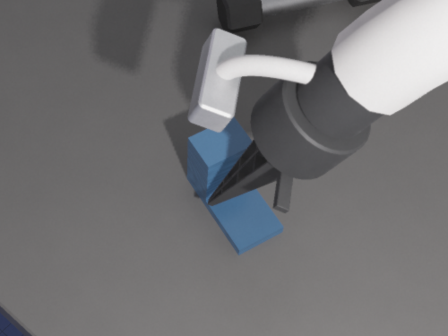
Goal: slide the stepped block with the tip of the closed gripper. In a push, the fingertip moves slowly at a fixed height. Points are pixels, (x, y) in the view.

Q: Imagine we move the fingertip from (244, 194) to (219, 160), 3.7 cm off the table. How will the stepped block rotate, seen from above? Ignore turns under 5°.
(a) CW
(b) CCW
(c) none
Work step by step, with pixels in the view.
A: In the view, it goes mostly up.
The center of mass is at (224, 172). Projected to the push's height, it's at (224, 167).
The push's line passes through the center of mass.
Pushing up, through the center of mass, slides it with almost no turn.
Answer: c
